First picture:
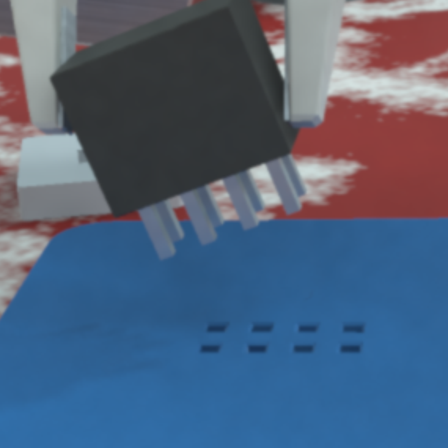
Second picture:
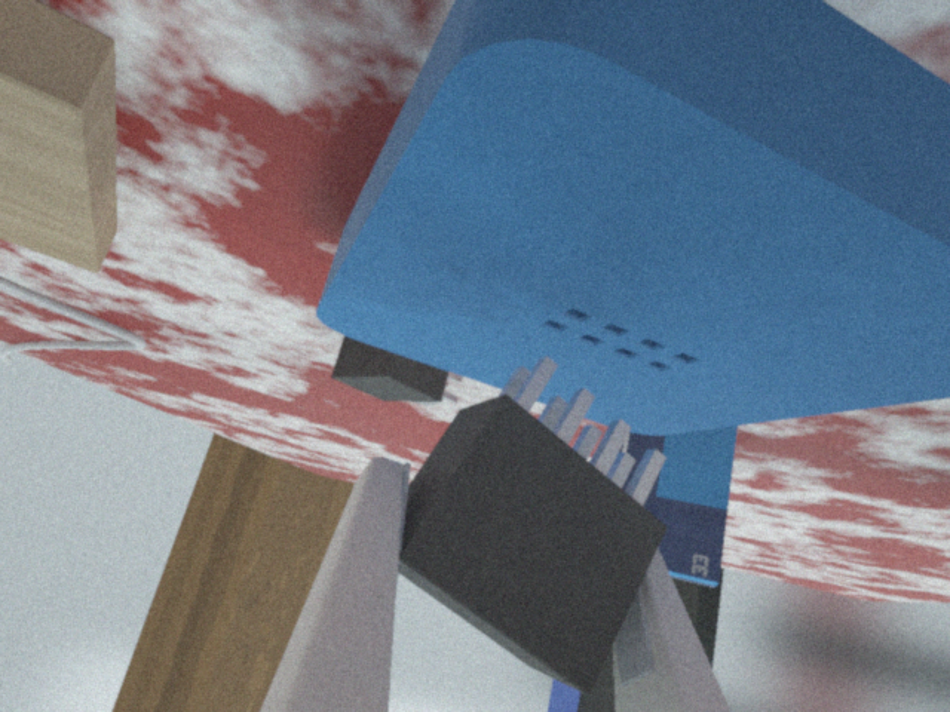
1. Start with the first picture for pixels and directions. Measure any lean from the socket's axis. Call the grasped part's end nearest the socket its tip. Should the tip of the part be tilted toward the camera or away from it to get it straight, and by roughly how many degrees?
Away from the camera, 4°
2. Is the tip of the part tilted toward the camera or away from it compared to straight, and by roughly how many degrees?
Toward the camera, 4°
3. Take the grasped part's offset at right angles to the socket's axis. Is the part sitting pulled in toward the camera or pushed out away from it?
Pushed out away from the camera, 9.5 mm.
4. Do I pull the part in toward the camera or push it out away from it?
Pull it in toward the camera, 9.5 mm.
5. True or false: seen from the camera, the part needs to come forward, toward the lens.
True
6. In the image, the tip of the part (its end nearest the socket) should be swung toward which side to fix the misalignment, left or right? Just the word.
left
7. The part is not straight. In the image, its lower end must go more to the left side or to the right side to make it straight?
left
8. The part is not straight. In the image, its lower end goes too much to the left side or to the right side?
right
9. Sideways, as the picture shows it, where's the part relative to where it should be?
Too far left
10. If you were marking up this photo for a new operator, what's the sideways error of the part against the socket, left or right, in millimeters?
Left, 7.1 mm
